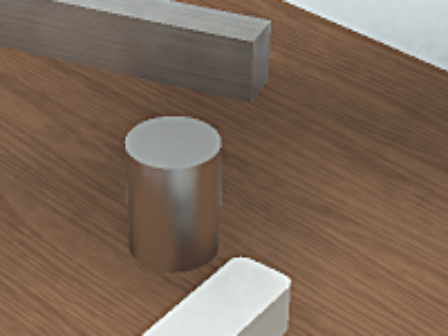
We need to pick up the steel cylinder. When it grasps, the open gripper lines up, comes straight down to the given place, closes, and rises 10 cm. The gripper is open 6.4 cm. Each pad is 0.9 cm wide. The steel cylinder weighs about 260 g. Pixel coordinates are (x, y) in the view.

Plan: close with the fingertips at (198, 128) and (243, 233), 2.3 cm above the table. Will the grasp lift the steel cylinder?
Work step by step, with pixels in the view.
Way in: clear.
The fingers overlap it by 1.9 cm from their tips.
They meet a corner or a slope.
That's too steep for friction to hold.
Answer: No
